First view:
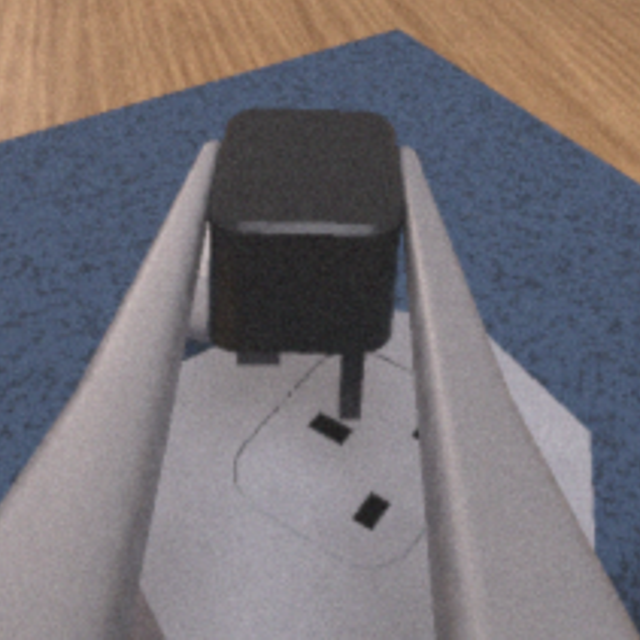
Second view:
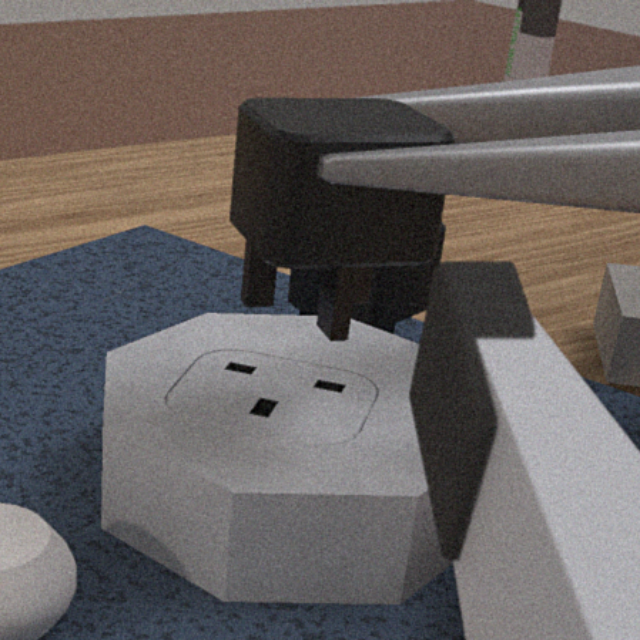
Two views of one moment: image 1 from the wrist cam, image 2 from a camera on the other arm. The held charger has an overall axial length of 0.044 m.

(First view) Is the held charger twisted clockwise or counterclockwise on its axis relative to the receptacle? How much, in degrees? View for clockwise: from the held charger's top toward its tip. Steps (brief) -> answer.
Across its tip, its midline runs from (237, 359) to (358, 360)
Matched to the receptacle, that would run from (251, 334) to (348, 387)
So it's rolled about 34° counterclockwise
So: 34° counterclockwise
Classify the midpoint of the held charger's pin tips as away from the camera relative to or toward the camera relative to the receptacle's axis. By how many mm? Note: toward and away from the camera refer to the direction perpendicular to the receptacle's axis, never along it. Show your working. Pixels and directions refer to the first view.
The first view: tip at (298, 360), receptacle at (361, 445)
The second view: tip at (319, 320), receptacle at (273, 393)
Let g be the gap along the axis, d the offset away from the first view's camera, and s the offset to the right in the first view
s ≈ -13.1 mm
In the first view it looks 13.2 mm out along the axis: 0.69 g + 0.72 d + 0.03 s = 13.2
In the second view it looks 16.5 mm out along the axis: 0.89 g - 0.14 d + 0.43 s = 16.5
Solving: g = 24.2 mm, d = -4.3 mm
So: 4.3 mm toward
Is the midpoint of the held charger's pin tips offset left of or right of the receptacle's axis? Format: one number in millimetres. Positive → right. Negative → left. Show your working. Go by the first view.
Tip at (298, 360), receptacle at (361, 445)
Gap along the axis ≈ 24.1 mm
Pushed straight in, it lands at (294, 462)
Its miss has a component of 66.0 px left
Scale that way ≈ 5.03 px/mm
Offset = 66.0 / 5.03 = 13.1 mm
So: -13.1
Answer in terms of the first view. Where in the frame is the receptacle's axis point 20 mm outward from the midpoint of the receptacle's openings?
(366, 362)
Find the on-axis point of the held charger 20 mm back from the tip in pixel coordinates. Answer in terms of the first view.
(303, 271)
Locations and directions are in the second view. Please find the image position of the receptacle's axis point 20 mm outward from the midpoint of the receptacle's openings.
(280, 314)
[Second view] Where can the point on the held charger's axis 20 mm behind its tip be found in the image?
(330, 230)
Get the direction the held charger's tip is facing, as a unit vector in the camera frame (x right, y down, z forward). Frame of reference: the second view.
[-0.06, 0.89, 0.45]
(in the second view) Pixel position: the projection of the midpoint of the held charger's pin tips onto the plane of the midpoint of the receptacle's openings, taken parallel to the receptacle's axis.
(308, 419)
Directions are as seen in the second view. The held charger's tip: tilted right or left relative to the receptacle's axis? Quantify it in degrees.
1° left
